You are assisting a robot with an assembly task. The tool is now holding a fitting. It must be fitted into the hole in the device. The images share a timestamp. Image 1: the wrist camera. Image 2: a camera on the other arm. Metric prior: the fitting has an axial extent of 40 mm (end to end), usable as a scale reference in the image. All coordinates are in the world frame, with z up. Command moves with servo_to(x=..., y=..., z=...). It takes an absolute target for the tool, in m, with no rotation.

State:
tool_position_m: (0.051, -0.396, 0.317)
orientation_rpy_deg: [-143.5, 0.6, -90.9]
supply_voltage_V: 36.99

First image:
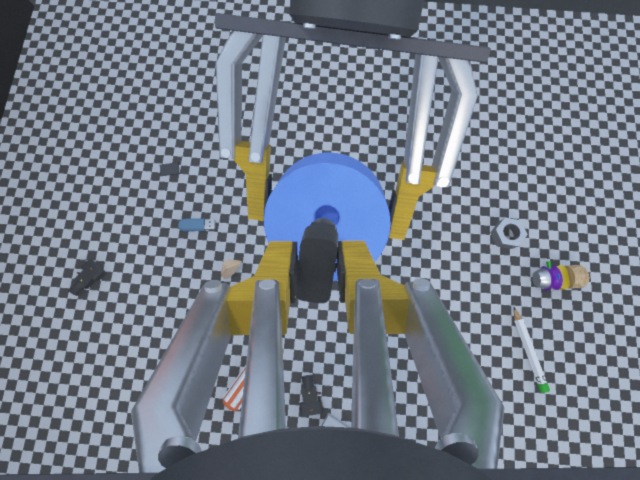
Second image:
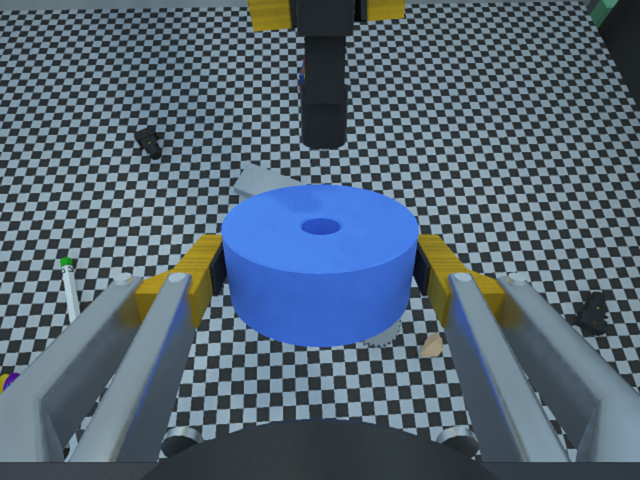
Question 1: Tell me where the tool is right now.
(0.051, -0.396, 0.317)

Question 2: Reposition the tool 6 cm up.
servo_to(x=0.051, y=-0.396, z=0.377)

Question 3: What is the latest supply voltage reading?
36.99 V
